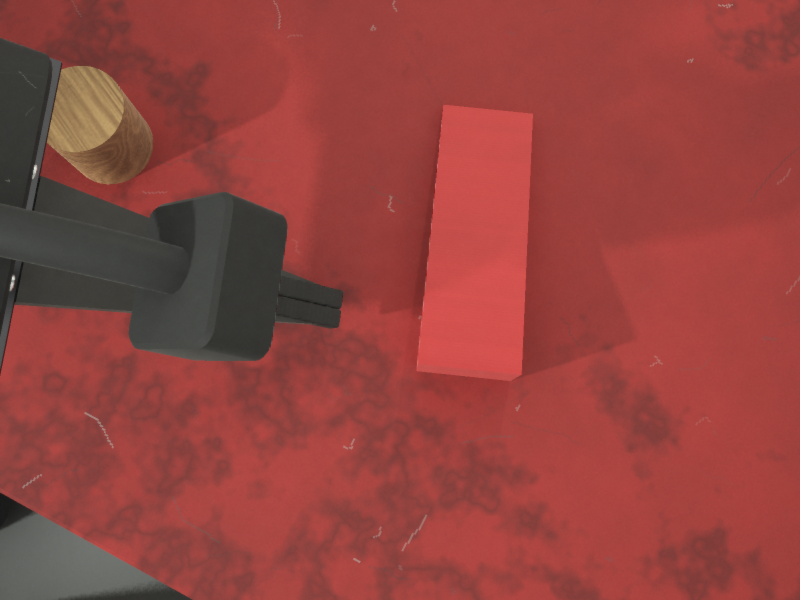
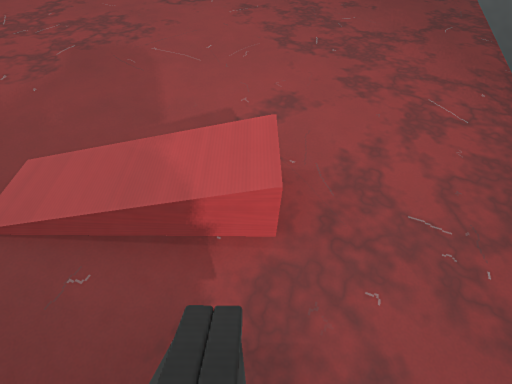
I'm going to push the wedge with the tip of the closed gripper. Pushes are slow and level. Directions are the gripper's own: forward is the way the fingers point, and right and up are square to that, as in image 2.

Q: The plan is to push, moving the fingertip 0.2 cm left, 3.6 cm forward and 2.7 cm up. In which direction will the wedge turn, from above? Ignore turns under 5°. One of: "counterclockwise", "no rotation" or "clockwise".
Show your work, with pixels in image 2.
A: The push goes from [214, 316] to [220, 190].
In image 2, it goes mostly up.
The center of mass is at [172, 181]. Projected to the push's height, it's at [169, 172].
The push's line passes right of the center of mass.
Pushing up, right of the center of mass, turns it counterclockwise.
Answer: counterclockwise

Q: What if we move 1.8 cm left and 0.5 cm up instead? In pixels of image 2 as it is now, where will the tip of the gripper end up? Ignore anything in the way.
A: [146, 301]

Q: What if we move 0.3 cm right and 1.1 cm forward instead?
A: [229, 292]

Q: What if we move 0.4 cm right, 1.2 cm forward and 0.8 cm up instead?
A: [233, 268]

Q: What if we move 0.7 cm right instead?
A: [241, 317]
